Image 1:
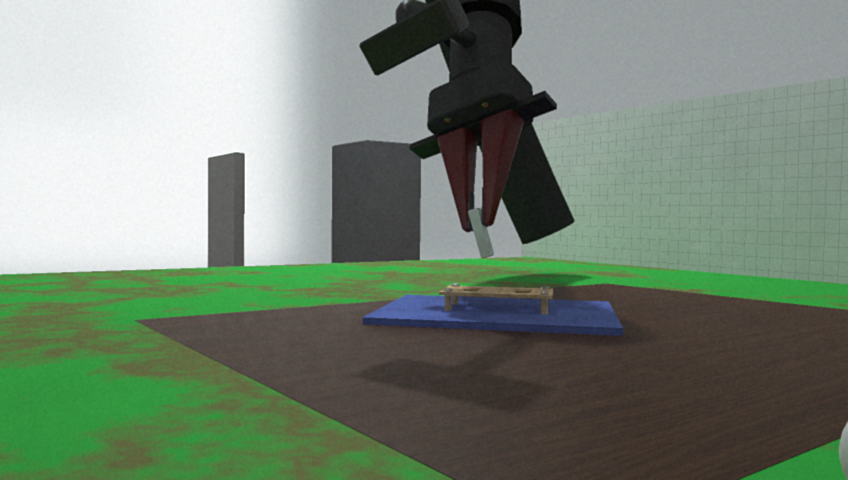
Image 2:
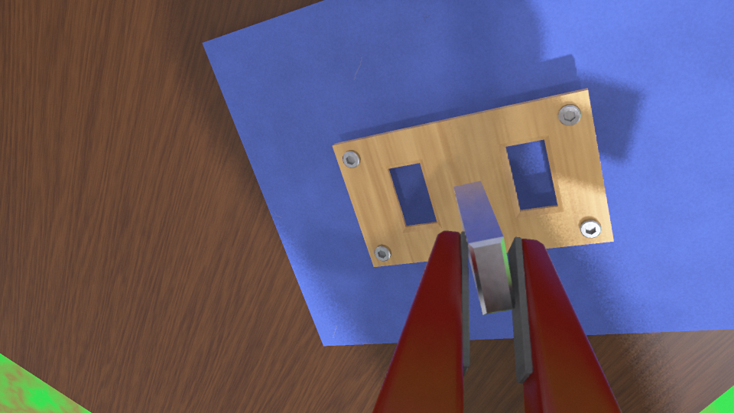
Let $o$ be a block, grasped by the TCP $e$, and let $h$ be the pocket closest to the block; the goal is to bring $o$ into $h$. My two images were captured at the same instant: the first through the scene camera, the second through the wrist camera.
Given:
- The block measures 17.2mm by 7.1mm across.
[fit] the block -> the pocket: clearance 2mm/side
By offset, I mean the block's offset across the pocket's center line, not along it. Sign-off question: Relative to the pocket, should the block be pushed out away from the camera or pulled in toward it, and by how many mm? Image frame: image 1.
Out away from the camera, 3.8 mm
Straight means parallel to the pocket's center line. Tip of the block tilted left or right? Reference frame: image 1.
Right
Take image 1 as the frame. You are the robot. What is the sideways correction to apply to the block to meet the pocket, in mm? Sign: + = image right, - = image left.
-12.5 mm
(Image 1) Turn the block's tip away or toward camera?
away
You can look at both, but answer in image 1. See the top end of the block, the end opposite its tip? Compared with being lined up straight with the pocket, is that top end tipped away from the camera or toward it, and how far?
Away from the camera, 2 degrees.
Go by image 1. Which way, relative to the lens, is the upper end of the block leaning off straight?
Away from the lens
